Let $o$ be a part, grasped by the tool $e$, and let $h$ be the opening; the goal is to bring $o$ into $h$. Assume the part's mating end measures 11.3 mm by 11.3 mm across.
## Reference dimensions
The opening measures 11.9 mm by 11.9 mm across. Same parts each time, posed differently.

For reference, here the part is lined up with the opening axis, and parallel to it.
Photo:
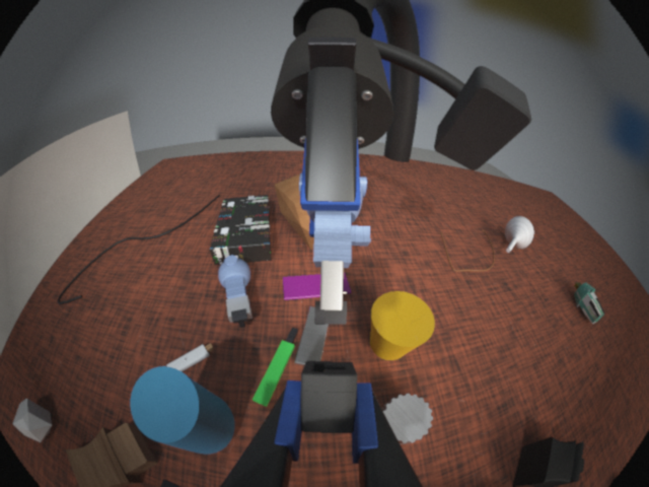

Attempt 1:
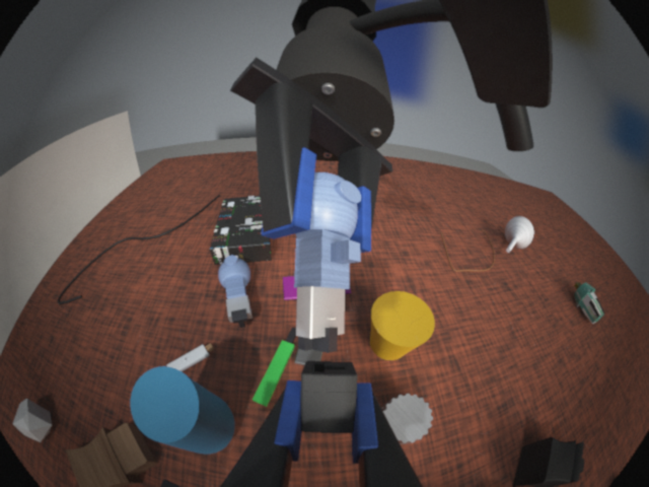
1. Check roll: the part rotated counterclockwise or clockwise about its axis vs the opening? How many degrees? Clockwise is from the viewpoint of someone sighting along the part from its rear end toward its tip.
Clockwise, 41.8°
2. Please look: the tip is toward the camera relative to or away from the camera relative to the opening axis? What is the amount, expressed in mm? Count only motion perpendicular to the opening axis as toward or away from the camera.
Toward, 4.6 mm
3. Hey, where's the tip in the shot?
(320, 349)

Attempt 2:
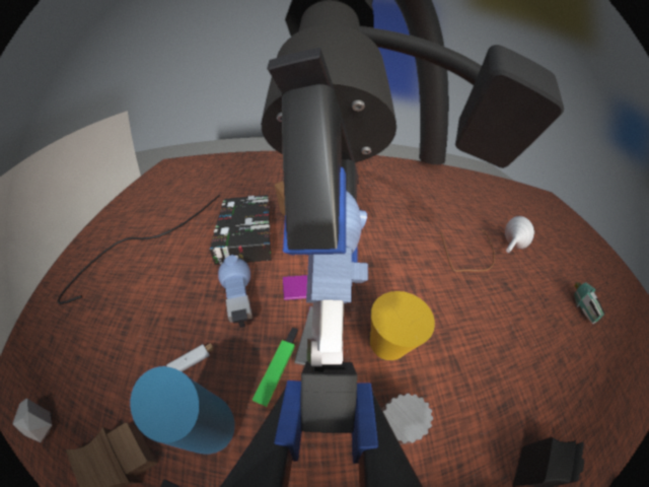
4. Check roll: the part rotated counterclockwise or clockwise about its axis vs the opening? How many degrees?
Counterclockwise, 12.8°
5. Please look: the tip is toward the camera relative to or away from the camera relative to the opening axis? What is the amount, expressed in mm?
Toward, 5.1 mm
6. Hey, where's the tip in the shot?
(324, 363)

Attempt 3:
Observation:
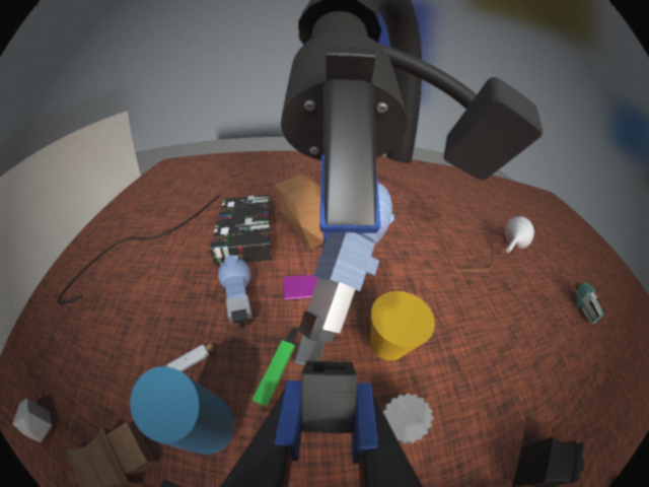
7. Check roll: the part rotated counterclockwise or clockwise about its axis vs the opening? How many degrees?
Counterclockwise, 29.3°
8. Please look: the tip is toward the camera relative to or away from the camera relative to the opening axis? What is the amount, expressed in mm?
Away, 0.9 mm
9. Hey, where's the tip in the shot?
(316, 338)
